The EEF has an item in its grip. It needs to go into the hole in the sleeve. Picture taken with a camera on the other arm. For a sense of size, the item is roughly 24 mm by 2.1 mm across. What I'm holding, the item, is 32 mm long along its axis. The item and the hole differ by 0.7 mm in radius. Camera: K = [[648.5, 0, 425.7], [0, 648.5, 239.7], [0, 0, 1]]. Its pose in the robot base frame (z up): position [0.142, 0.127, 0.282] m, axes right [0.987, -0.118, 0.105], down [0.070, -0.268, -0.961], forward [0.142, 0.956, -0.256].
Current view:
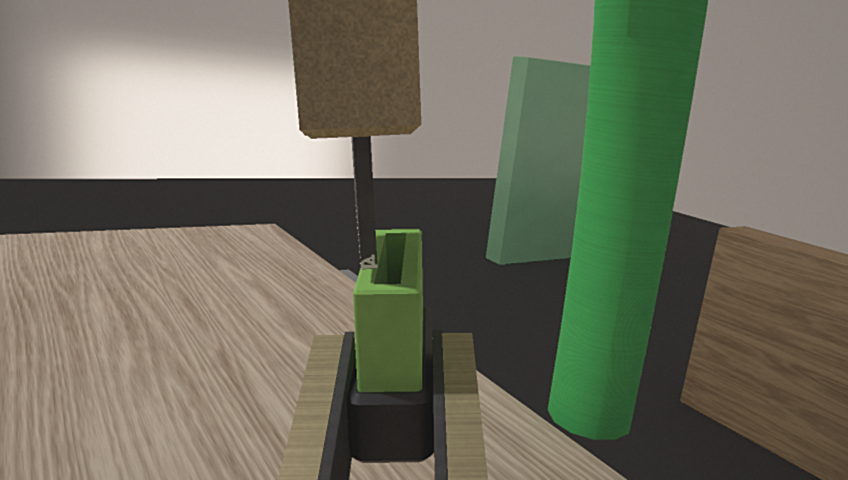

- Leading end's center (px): (365, 233)
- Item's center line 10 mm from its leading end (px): (361, 166)
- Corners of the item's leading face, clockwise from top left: (355, 204), (368, 203), (377, 269), (361, 270)
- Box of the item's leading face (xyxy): [355, 203, 377, 270]
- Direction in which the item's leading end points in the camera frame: [0.02, 0.91, 0.41]
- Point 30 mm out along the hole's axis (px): (385, 40)
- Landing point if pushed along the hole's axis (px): (366, 255)
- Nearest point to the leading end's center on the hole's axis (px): (391, 232)

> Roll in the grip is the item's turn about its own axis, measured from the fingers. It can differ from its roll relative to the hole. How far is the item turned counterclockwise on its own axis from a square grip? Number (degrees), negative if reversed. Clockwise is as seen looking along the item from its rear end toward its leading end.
-0.1

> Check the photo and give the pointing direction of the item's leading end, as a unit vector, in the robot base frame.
[0.14, 0.14, -0.98]

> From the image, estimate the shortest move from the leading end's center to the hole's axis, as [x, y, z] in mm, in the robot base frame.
[3.7, -0.6, 0.5]

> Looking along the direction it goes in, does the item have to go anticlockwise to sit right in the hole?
No

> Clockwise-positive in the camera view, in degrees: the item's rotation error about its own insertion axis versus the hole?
-7.3°

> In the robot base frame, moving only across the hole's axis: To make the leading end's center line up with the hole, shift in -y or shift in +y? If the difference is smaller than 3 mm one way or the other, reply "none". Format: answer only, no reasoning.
none

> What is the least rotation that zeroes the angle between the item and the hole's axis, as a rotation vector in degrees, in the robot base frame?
[-8, 1, -1]

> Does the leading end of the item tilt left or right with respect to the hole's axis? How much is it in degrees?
Right, 0.7°

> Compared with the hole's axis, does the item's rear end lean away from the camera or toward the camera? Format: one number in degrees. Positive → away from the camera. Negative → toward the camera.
-8.3

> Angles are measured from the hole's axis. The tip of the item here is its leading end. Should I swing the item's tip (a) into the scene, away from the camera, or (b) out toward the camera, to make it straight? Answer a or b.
b

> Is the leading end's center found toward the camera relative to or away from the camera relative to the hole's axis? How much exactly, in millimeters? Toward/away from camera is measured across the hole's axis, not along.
0 mm
